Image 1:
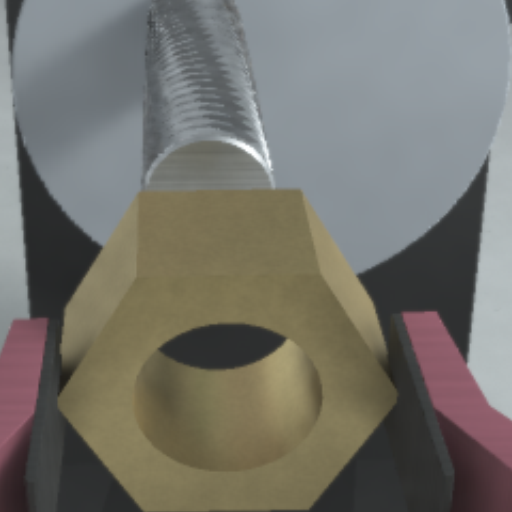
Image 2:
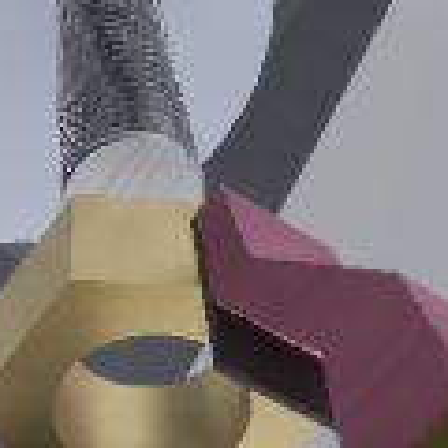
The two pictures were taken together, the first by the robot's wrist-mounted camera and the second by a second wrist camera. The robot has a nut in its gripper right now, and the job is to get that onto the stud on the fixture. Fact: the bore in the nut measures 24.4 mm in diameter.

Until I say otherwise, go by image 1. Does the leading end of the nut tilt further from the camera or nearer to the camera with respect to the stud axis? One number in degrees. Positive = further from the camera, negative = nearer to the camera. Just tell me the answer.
-3
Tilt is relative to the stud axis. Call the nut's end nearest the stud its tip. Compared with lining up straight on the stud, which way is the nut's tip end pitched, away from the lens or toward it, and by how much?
Toward the lens, 3°
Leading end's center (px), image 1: (218, 303)
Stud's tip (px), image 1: (209, 197)
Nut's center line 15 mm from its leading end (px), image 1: (224, 372)
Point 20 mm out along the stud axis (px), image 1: (214, 258)
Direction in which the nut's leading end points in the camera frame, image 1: [0.00, -0.42, 0.91]
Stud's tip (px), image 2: (133, 199)
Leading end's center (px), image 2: (147, 318)
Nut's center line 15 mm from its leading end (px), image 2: (151, 386)
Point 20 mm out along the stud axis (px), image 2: (142, 269)
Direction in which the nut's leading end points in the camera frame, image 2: [0.02, -0.40, 0.92]
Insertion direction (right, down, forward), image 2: [-0.02, -0.42, 0.91]
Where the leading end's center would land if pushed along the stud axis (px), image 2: (132, 198)
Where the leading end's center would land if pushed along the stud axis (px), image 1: (209, 198)
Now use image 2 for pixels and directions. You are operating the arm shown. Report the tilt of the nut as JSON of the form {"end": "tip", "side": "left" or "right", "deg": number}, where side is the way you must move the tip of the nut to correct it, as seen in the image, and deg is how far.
{"end": "tip", "side": "left", "deg": 2}
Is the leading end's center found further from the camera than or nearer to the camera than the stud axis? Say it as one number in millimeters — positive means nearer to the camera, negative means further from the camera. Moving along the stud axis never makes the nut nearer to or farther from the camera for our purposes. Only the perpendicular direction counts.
0.1
